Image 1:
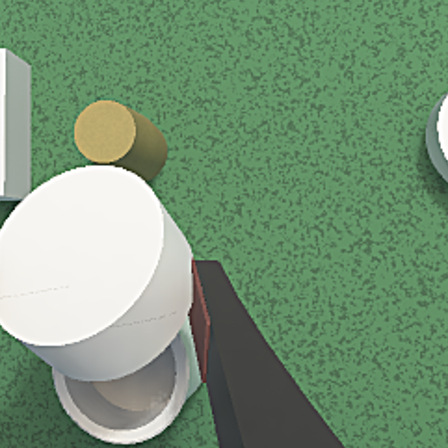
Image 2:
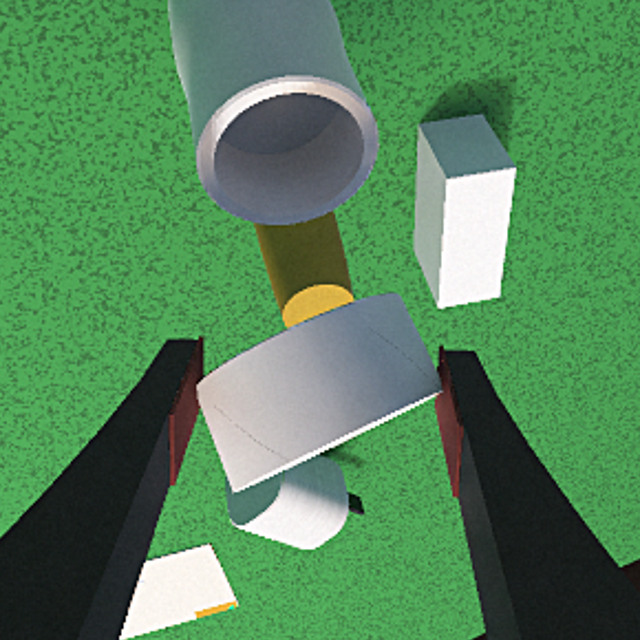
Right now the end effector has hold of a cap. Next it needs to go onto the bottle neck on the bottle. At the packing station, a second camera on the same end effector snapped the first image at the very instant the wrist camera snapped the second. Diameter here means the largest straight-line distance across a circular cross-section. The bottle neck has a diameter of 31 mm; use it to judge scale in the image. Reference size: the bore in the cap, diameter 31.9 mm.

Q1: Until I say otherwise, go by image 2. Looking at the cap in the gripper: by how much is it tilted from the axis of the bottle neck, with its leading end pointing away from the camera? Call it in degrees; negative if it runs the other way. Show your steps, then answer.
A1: If it were straight, the cap would be seen about 51° from end-on
It's seen about 82° from end-on
Its rear end leans 82 - 51 = 31° away from the camera, so its leading end points toward the camera
So: -31

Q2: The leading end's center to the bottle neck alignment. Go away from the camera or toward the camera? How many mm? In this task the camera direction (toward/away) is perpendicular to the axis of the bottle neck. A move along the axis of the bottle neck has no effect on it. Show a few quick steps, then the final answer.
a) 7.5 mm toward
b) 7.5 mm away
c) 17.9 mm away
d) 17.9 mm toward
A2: Image 2: leading end at (299, 342), bottle neck at (290, 157)
Image 1: leading end at (109, 288), bottle neck at (118, 368)
Let g be the gap along the axis, d the offset away from image 2's camera, and s the offset to the right in image 2
s ≈ -6.0 mm
In image 2 it looks 28.3 mm out along the axis: 0.62 g + 0.78 d + 0.03 s = 28.3
In image 1 it looks -12.1 mm across the axis (down is positive): -0.85 d - 0.52 s = -12.1
Solving: g = 23.4 mm, d = 17.9 mm
So: d
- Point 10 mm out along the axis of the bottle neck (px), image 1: (108, 376)
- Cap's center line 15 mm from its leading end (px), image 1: (73, 250)
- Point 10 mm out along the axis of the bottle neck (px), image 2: (301, 195)
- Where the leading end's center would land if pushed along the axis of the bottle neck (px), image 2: (275, 241)
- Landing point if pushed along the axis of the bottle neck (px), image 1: (133, 281)

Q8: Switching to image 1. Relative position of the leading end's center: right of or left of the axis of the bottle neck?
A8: Right
